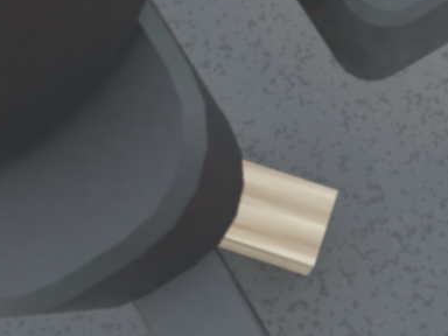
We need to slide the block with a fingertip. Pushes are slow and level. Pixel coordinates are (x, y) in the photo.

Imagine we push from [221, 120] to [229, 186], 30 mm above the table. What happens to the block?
It slides, and turns counterclockwise by about 25° (seen from above).
